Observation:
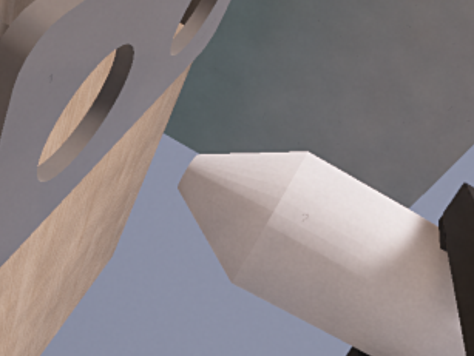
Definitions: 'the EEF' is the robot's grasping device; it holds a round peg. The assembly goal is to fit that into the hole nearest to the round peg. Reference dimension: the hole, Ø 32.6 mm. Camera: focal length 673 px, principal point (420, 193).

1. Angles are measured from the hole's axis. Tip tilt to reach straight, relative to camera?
3° toward the camera.
